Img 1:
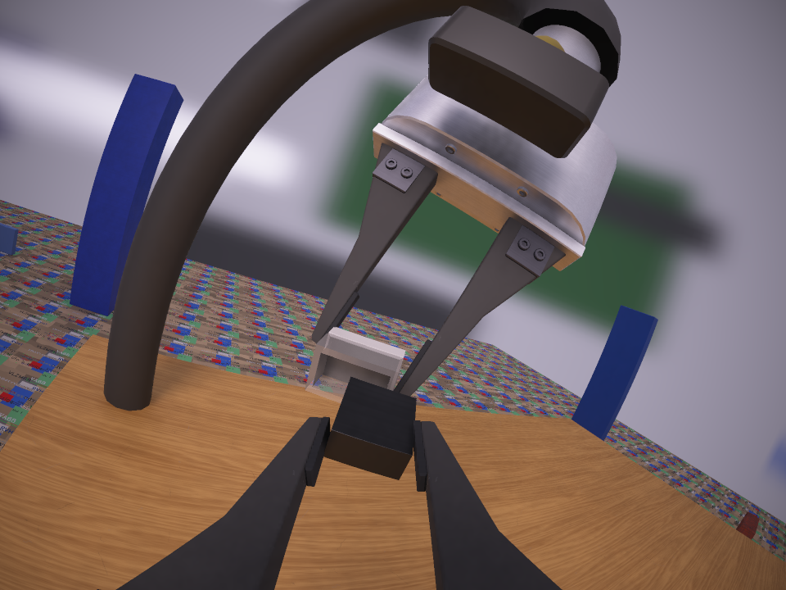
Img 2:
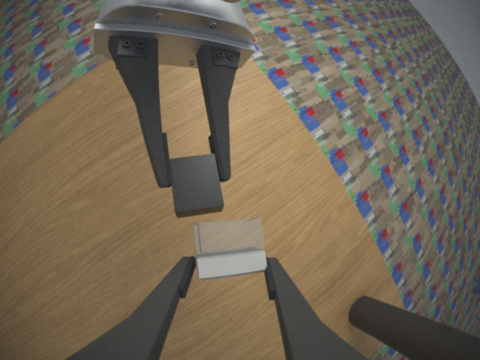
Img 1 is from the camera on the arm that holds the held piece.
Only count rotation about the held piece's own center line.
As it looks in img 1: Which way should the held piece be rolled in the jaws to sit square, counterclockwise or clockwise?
counterclockwise
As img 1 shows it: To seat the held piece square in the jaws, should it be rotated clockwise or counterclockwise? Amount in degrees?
counterclockwise, 17 degrees
